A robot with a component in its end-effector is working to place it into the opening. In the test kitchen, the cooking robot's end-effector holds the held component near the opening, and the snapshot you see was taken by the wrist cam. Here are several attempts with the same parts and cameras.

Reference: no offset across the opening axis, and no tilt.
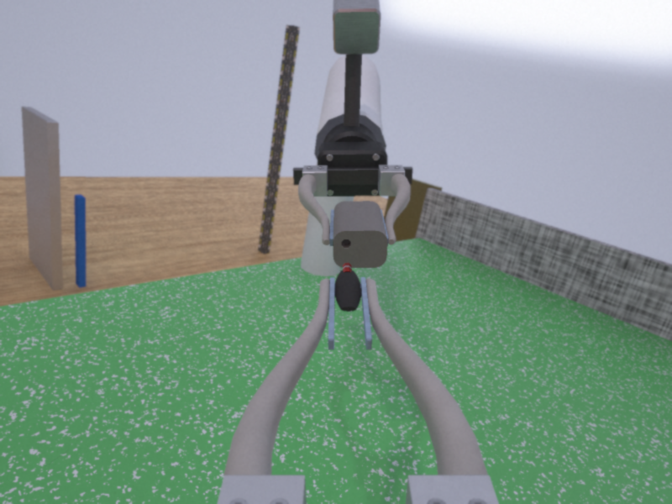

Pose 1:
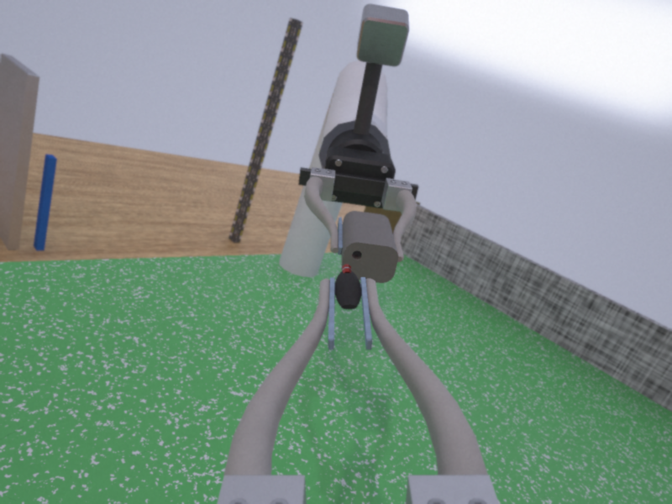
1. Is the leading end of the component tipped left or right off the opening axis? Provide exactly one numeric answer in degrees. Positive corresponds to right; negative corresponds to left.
-1
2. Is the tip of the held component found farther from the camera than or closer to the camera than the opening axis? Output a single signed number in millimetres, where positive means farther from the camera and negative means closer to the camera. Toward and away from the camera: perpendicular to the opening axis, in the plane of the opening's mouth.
-4
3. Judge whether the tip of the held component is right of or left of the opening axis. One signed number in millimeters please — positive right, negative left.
-5
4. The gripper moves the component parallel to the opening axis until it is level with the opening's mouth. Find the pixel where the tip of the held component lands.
[345, 249]
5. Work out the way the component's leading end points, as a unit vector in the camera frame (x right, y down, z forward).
[-0.01, -0.40, 0.92]

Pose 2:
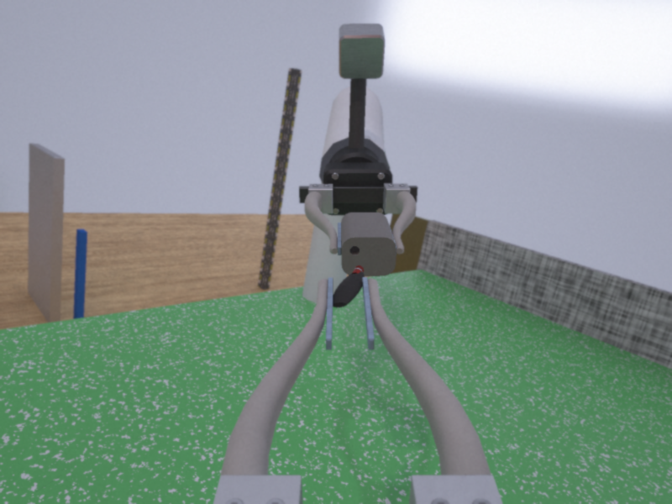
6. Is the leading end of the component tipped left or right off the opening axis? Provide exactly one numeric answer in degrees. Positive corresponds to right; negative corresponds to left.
15
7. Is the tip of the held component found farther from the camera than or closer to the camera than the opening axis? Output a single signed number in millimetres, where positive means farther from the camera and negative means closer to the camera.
1
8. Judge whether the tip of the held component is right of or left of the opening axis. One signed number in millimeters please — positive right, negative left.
1
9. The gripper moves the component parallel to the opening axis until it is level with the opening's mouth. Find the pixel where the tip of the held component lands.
[357, 251]
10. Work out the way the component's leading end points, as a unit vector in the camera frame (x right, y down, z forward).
[0.27, -0.36, 0.89]

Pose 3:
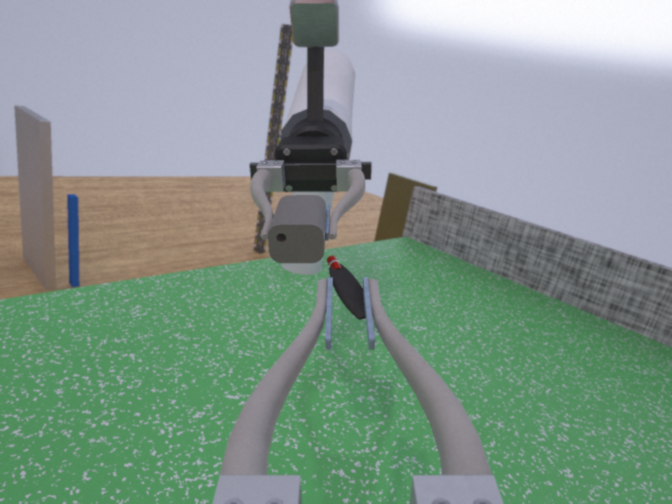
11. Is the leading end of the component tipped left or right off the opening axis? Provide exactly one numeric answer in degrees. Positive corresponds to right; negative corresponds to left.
-27
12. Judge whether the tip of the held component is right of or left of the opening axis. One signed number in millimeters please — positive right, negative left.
23
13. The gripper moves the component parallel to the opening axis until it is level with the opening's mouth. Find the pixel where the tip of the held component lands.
[331, 239]
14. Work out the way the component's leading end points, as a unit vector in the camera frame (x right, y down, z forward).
[-0.40, -0.66, 0.63]

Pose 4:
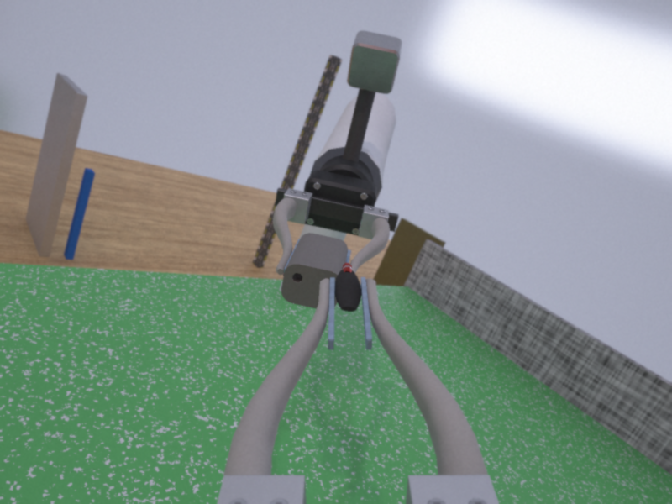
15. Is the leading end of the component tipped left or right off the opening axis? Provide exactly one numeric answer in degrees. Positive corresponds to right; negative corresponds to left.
-6
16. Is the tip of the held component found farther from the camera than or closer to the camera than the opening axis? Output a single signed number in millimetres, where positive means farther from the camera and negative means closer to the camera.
-13
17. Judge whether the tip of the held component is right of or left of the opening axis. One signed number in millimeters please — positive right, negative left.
20
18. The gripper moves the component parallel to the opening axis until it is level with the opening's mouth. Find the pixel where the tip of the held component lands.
[347, 266]
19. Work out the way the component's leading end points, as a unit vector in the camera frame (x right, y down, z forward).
[0.00, -0.45, 0.89]

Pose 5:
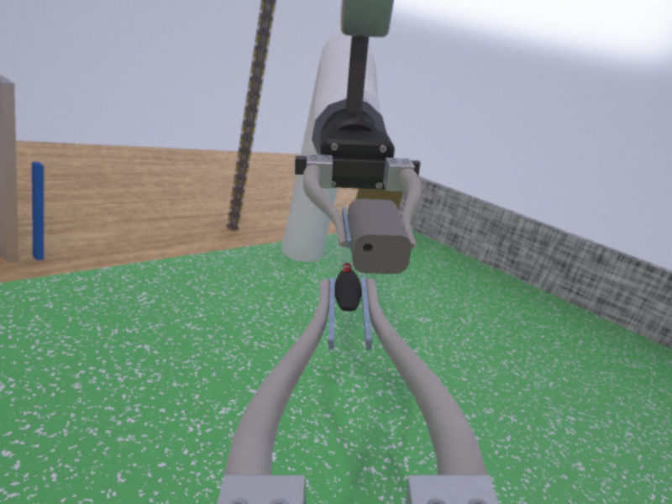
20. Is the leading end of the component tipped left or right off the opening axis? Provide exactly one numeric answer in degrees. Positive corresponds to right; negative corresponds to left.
2
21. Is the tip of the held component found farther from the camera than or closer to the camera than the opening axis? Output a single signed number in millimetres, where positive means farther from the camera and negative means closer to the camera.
2
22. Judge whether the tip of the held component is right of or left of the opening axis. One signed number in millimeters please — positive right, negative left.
-11
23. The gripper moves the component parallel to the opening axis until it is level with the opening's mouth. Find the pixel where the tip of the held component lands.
[345, 255]
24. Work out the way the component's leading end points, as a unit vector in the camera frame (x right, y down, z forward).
[0.00, -0.45, 0.89]

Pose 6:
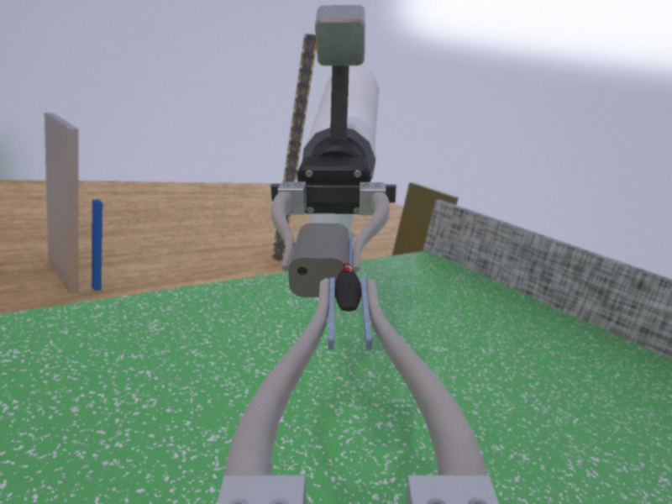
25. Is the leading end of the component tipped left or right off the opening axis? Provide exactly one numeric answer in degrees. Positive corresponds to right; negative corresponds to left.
-3
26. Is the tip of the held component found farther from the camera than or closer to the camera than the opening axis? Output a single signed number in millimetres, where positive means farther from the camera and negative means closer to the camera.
-7
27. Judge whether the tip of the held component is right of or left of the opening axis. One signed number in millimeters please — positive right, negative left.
19
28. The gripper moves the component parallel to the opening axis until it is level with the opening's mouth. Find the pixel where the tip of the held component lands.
[347, 264]
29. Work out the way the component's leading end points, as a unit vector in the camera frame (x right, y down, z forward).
[0.00, -0.45, 0.89]

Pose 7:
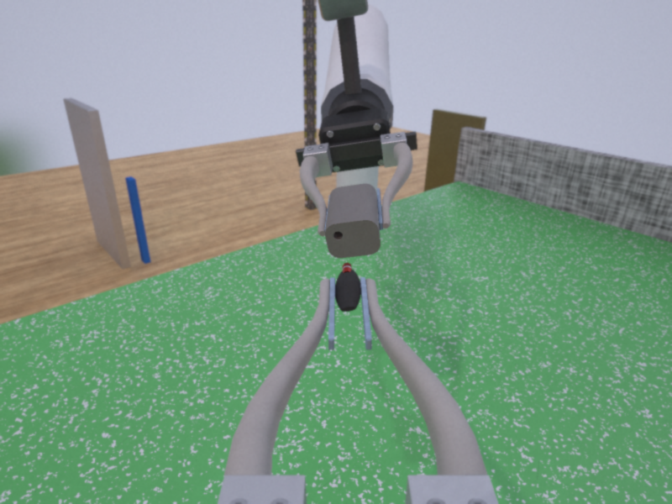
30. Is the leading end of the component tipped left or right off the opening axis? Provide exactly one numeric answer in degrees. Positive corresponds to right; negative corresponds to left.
-2
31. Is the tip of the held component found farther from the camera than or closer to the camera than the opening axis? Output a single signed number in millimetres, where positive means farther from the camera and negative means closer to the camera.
-1
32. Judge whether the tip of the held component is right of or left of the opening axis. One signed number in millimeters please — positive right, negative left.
5
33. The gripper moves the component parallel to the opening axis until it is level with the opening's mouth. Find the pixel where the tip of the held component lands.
[348, 234]
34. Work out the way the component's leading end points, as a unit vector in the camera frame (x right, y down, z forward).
[0.00, -0.45, 0.89]
